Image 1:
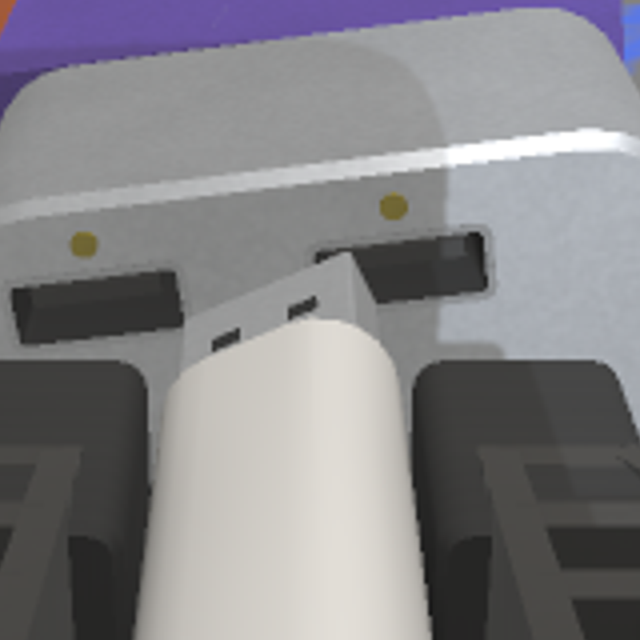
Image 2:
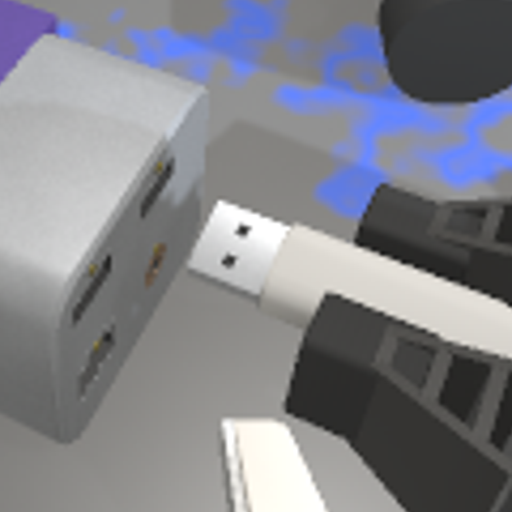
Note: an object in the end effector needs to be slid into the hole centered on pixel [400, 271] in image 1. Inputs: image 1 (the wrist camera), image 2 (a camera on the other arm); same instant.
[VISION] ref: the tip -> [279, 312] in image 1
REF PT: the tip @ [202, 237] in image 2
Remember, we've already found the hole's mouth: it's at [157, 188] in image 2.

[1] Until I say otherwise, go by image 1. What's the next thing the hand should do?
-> Turn the object 18° clockwise, as seen from its rear end. Move the object 8.5 mm right and 3.3 mm to the far side. Then slide it straight in.
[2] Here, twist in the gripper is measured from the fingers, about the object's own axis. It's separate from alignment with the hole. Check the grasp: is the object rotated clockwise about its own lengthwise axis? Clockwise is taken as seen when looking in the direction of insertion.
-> No
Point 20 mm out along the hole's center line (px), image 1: [420, 409]
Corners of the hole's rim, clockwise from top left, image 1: [312, 251], [483, 230], [488, 291], [320, 311]
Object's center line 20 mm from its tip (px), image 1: [279, 473]
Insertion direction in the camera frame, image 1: [0.00, -0.43, 0.90]
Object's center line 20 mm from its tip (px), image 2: [326, 286]
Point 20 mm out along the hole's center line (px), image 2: [270, 232]
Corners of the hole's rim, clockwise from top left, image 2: [173, 154], [172, 173], [140, 224], [140, 205]
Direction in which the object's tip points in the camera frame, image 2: [-0.88, -0.34, 0.34]
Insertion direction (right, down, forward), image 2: [-0.88, -0.34, 0.34]
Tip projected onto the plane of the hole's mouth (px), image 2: [134, 210]
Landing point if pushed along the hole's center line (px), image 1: [279, 238]
